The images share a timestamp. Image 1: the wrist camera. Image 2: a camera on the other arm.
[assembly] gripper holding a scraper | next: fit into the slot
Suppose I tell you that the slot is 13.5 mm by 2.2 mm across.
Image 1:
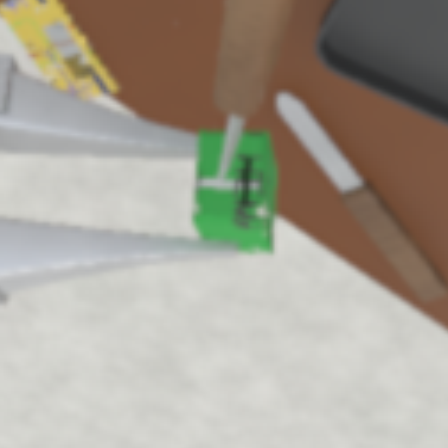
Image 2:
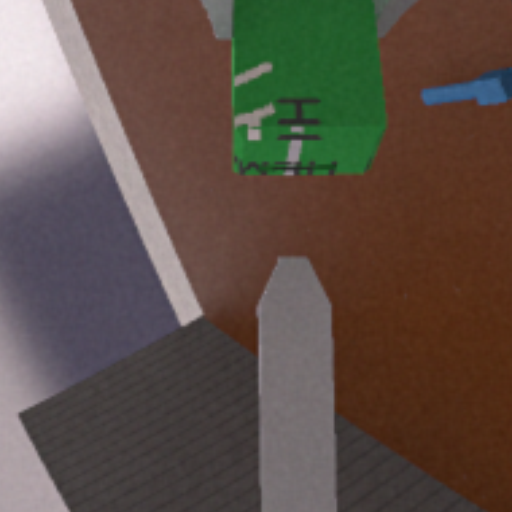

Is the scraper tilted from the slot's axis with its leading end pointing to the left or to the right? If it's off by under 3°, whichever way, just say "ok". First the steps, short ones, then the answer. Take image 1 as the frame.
Leading end at [227, 168]
50 mm back along its center line: [240, 103]
If it were straight, that would be at [202, 103]
The difference has a component of 36.0 px to the right
At about 4.98 px/mm, that's 36.0 / 4.98 = 7.2 mm
Its back end leans asin(7.2 / 50) = 8° that way, so its leading end points to the left
=> left
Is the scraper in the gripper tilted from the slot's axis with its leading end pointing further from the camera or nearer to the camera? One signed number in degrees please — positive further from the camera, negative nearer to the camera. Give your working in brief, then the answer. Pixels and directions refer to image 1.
Leading end at [227, 168]
50 mm back along its center line: [240, 103]
If it were straight, that would be at [202, 103]
The difference has a component of 11.4 px nearer to the camera
At about 4.7 px/mm, that's 11.4 / 4.7 = 2.4 mm
Its back end leans asin(2.4 / 50) = 3° that way, so its leading end points further from the camera
=> 3
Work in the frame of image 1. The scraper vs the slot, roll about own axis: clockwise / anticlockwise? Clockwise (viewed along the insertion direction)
clockwise
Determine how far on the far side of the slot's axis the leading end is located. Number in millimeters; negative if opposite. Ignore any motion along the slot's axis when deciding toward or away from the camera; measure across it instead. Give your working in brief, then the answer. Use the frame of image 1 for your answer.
Image 1: leading end at [227, 168], slot at [246, 180]
Image 2: leading end at [293, 257], slot at [297, 167]
Let g be the gap along the axis, d the offset away from image 1's camera, and s the offset to the right in image 1
s ≈ -3.5 mm
In image 1 it looks 4.2 mm out along the axis: 0.26 g + 0.96 d + 0.02 s = 4.2
In image 2 it looks 14.7 mm out along the axis: 0.92 g - 0.11 d + 0.37 s = 14.7
Solving: g = 17.4 mm, d = -0.3 mm
=> -0.3
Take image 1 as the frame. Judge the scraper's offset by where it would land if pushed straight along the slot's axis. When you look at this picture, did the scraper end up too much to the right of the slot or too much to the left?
left
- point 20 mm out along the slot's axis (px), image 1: [239, 159]
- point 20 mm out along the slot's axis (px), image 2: [301, 278]
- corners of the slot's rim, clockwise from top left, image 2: [258, 165], [336, 164], [335, 169], [258, 170]
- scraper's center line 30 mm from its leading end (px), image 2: [298, 440]
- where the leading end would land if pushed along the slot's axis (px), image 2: [289, 160]
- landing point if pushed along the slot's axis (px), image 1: [233, 186]
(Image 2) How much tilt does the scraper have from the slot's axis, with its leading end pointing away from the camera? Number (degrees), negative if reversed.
-9
